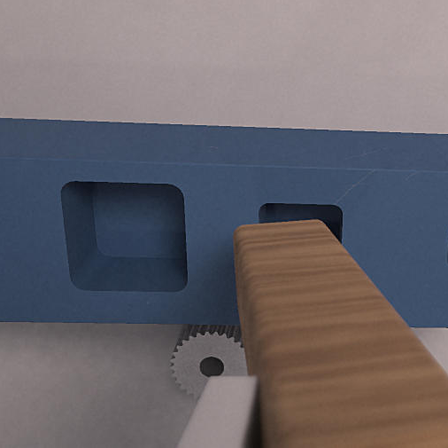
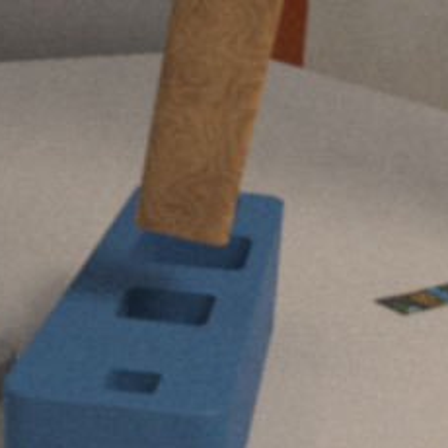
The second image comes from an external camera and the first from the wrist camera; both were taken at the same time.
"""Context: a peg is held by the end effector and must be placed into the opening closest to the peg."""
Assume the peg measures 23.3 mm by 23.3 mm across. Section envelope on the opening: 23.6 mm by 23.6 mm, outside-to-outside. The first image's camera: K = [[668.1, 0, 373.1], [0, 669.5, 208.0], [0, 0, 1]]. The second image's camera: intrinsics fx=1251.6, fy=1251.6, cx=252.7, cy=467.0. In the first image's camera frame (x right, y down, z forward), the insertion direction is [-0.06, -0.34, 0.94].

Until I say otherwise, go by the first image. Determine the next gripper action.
Tilt the peg's rear end 9° left and 10° to the far side, pivoting on its leading end. Twist it 3° clockwise, as seen from its rear end. Shift the peg 4.0 mm right and 2.6 mm to the far side. Then slide it straight in.

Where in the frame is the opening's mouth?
(300, 242)

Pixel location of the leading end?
(282, 267)

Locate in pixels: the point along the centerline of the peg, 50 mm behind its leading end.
(313, 343)

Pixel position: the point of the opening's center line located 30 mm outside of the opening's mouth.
(295, 290)

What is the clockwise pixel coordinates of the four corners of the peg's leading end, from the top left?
(232, 225), (326, 218), (329, 306), (238, 316)

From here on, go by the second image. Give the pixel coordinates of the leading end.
(184, 215)

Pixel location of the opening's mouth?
(166, 305)

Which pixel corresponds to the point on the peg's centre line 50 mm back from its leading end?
(224, 19)

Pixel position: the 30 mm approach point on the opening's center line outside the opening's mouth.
(171, 190)

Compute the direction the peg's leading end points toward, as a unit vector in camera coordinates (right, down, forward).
[-0.21, 0.76, 0.61]

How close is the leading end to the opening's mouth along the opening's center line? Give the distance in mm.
23.0 mm

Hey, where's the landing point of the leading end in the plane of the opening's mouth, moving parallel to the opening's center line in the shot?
(180, 302)

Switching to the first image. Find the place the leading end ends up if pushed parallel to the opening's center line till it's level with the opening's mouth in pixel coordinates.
(287, 232)
